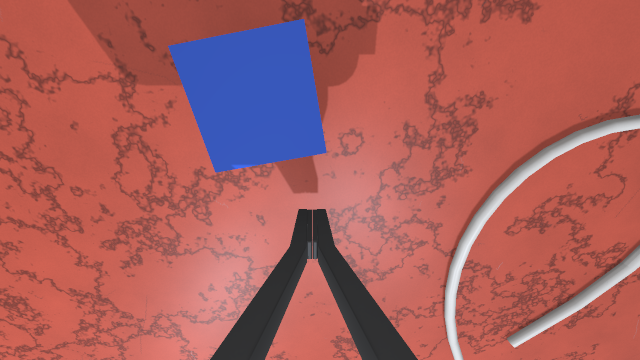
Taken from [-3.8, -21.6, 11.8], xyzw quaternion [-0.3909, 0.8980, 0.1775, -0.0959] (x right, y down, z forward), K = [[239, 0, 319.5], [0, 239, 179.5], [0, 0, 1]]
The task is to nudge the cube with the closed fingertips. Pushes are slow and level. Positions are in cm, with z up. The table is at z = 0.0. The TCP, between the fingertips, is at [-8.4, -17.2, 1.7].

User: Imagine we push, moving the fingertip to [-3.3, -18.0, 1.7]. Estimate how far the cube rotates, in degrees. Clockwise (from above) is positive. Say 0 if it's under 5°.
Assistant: 23

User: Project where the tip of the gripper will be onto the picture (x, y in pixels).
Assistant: [240, 130]

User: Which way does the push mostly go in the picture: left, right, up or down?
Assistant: up

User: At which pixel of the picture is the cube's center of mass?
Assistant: [265, 99]

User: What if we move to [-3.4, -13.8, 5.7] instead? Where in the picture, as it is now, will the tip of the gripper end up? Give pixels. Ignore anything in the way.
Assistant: [121, 251]
